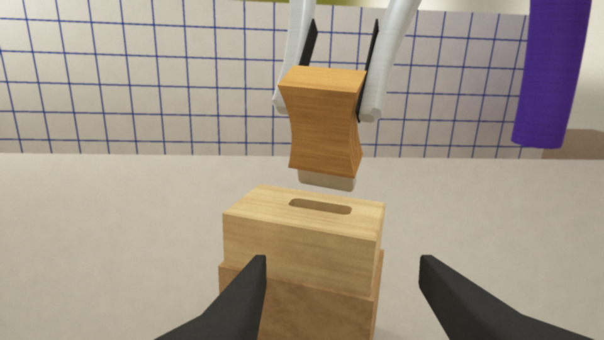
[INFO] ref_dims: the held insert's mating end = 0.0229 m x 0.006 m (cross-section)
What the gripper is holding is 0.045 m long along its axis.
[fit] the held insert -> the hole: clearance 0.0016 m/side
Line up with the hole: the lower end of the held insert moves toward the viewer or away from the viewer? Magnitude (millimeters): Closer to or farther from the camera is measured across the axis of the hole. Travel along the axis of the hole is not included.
1 mm away
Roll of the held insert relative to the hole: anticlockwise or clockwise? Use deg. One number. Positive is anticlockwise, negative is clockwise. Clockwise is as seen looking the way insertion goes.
-2
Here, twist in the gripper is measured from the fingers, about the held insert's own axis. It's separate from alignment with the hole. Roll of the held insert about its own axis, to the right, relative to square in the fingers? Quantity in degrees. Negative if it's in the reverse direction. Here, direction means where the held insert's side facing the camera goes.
0
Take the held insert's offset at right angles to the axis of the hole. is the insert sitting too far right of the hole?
yes
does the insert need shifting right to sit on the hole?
no
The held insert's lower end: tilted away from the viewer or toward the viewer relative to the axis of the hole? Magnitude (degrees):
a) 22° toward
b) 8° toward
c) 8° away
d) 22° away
d
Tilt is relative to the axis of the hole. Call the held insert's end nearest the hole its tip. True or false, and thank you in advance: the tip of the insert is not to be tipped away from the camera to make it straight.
True
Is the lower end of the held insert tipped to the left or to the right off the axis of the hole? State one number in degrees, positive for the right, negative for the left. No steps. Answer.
5
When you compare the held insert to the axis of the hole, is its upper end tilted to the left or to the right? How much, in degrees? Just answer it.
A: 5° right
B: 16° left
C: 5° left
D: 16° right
C
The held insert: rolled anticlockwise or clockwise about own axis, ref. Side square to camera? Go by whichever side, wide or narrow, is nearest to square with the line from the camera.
clockwise
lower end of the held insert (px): (326, 182)
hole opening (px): (320, 206)
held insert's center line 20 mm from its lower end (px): (325, 142)
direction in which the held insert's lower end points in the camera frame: [0.08, 0.76, 0.64]
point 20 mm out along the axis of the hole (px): (322, 159)
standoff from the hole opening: 10 mm
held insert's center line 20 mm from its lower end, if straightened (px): (329, 134)
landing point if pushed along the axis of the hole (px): (325, 206)
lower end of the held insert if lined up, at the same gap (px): (321, 182)
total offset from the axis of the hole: 2 mm
